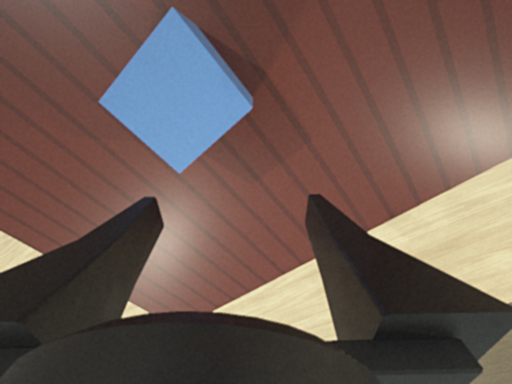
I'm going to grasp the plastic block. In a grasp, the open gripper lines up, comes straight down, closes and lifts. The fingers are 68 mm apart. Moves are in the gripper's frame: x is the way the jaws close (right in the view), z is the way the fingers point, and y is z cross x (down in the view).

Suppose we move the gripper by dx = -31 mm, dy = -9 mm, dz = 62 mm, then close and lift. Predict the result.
It slips out as the fingers close.

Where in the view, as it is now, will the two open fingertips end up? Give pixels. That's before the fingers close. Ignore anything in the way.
[145, 149] and [243, 147]

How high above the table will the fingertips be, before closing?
30 mm
